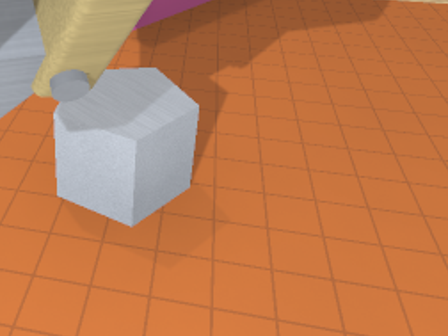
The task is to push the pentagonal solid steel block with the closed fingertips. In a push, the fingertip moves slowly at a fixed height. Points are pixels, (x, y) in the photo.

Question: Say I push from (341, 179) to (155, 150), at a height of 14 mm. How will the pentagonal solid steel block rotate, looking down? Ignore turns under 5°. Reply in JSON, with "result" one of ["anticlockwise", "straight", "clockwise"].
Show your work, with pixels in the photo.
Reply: In the photo, it goes mostly left.
The center of mass is at (122, 139). Projected to the push's height, it's at (122, 146).
The push's line passes through the center of mass.
Pushing left, through the center of mass, slides it with almost no turn.
Answer: {"result": "straight"}
